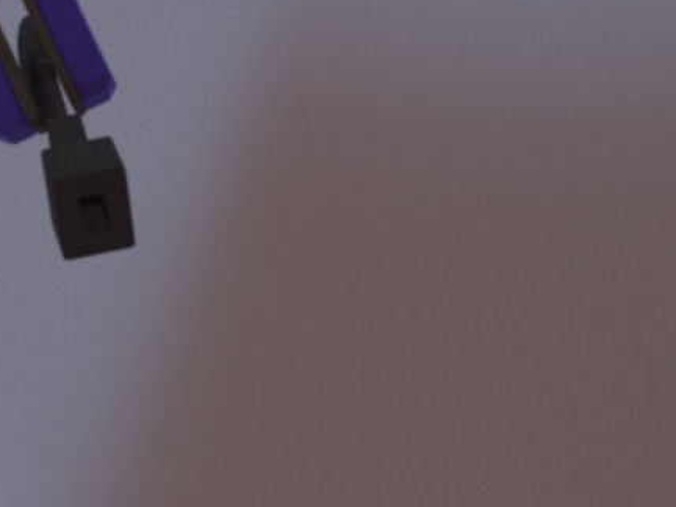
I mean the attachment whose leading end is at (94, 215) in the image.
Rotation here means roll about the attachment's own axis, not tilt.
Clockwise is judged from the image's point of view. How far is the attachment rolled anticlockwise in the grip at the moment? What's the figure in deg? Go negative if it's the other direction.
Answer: -16

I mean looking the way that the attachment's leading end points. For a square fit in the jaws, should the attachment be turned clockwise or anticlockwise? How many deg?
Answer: 16 deg clockwise

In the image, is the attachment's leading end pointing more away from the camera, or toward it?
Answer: Toward
